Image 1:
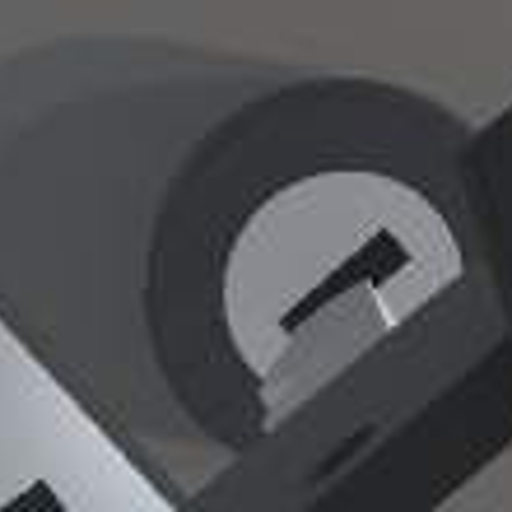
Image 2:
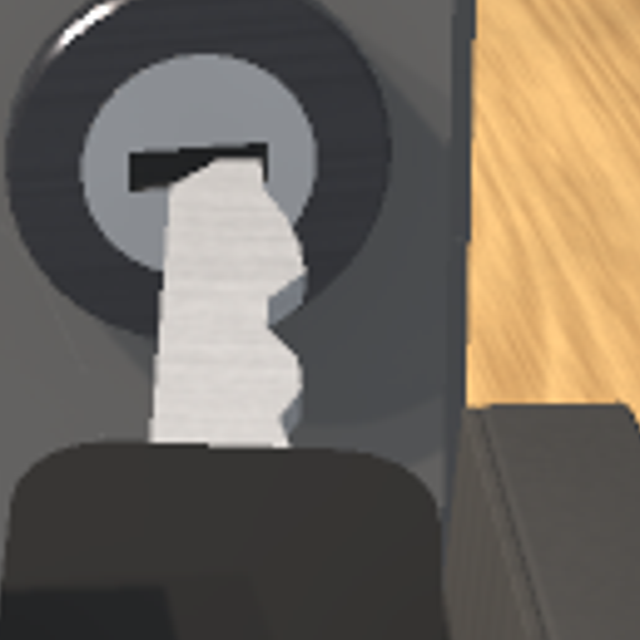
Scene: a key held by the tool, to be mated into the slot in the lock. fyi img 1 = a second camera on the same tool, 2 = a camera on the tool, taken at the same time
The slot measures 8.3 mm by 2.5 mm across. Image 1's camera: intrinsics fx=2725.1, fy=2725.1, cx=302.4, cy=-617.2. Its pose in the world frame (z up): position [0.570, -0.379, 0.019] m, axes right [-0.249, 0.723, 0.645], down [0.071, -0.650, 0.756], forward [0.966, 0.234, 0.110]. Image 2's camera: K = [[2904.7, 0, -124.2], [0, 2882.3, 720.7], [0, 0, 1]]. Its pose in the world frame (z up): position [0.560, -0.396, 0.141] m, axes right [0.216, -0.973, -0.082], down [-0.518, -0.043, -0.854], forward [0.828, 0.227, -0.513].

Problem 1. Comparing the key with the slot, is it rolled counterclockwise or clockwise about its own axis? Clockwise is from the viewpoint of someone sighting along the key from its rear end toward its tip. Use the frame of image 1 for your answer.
Clockwise
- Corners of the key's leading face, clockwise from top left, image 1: (292, 331), (325, 303), (349, 335), (316, 362)
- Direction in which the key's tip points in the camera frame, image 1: [-0.03, 0.20, 0.98]
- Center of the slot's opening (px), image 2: (198, 167)
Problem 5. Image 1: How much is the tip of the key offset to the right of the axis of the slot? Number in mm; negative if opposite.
-2.0
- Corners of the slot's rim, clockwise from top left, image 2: (128, 152), (268, 142), (268, 182), (129, 192)
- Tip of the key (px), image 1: (320, 333)
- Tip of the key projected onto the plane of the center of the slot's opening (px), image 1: (316, 317)
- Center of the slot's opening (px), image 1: (344, 289)
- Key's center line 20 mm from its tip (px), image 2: (229, 384)
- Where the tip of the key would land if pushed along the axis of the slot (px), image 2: (236, 161)
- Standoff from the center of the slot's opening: 2.3 mm
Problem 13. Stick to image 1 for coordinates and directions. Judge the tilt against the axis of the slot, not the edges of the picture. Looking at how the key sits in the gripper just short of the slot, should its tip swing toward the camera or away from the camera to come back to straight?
Its tip should swing 15° toward the camera.
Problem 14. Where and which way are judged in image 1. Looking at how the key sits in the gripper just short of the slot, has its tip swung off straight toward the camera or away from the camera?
Its tip has swung 15° away from the camera.
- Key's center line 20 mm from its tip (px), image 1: (336, 390)
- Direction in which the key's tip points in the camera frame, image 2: [0.11, -0.71, 0.70]
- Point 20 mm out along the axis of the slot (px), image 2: (227, 295)
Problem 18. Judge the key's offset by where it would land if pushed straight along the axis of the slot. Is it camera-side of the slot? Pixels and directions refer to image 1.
No.
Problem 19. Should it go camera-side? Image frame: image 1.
Yes.
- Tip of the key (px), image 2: (239, 175)
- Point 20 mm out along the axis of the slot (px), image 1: (389, 442)
